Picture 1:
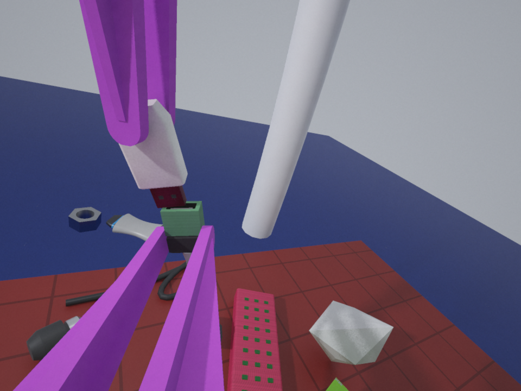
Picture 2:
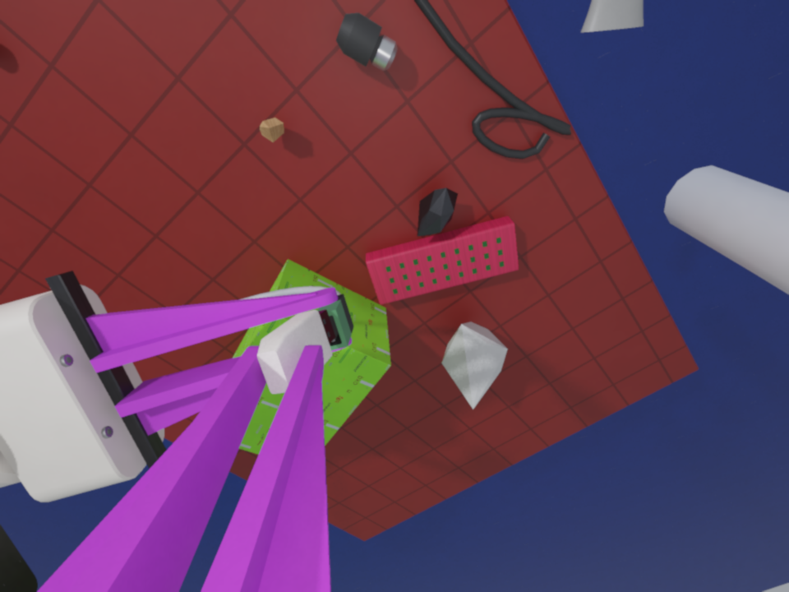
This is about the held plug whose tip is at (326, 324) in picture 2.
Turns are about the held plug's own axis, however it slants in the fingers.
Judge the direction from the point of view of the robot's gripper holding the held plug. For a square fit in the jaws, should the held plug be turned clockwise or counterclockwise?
Clockwise
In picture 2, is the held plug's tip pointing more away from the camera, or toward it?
Away
